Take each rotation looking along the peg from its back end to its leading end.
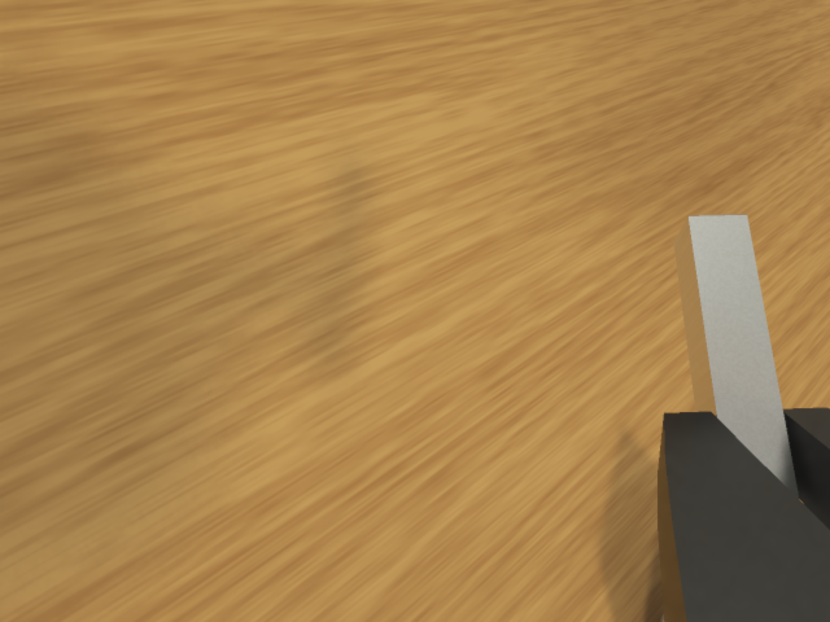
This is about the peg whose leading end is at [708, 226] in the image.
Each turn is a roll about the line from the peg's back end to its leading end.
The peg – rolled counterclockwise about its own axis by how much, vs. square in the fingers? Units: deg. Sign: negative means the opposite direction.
5.7
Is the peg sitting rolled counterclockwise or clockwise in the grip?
Counterclockwise
